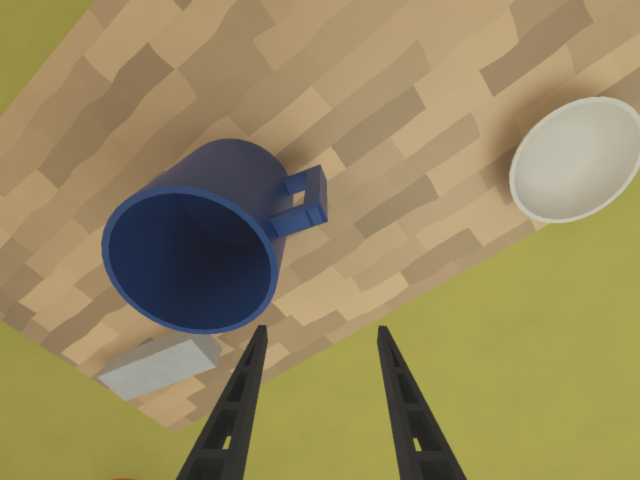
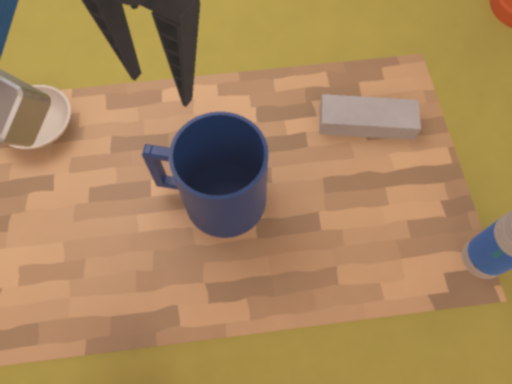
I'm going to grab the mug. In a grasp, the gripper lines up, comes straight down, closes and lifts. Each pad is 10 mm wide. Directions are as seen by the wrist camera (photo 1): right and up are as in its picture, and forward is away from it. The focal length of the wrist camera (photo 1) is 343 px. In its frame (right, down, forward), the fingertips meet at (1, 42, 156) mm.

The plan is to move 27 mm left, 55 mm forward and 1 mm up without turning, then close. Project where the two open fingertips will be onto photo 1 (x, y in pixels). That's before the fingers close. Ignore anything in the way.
(236, 307) and (318, 307)

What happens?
A finger hits the mug on the way in.

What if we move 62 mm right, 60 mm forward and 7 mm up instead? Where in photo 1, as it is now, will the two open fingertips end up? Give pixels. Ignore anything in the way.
(380, 295) and (460, 296)

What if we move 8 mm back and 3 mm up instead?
(264, 330) and (380, 331)
